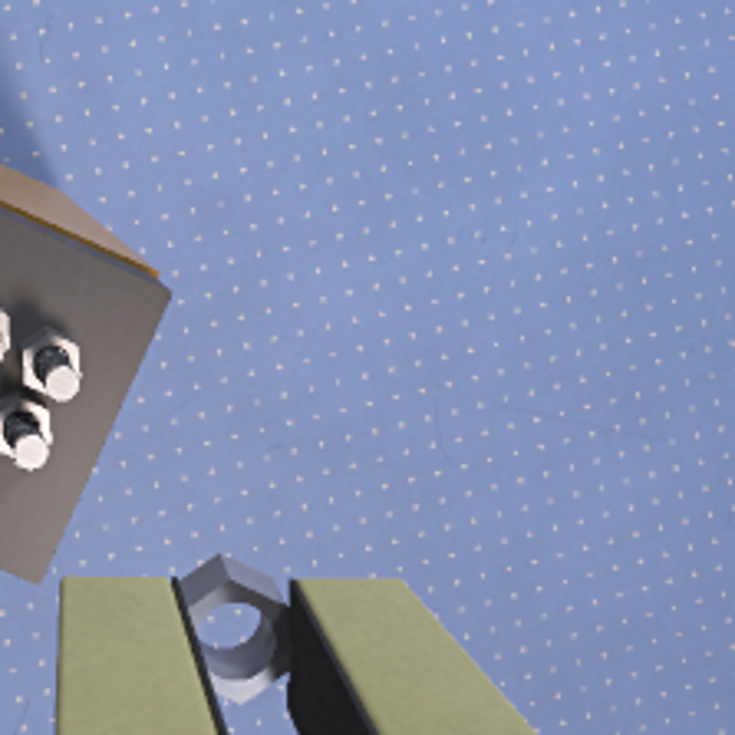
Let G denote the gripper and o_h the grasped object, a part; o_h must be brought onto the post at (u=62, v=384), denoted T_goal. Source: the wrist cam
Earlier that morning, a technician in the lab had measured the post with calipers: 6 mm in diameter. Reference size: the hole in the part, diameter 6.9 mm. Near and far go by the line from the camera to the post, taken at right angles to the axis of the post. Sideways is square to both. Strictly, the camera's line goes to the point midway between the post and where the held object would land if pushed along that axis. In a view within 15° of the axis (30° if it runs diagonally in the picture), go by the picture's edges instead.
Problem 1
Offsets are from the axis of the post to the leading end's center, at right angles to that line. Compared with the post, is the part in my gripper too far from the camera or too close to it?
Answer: It's too close to the camera.
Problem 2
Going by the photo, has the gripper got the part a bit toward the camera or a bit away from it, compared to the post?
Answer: A bit toward the camera, 3.3 mm.
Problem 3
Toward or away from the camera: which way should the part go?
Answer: Away from the camera
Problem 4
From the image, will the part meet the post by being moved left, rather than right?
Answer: Yes
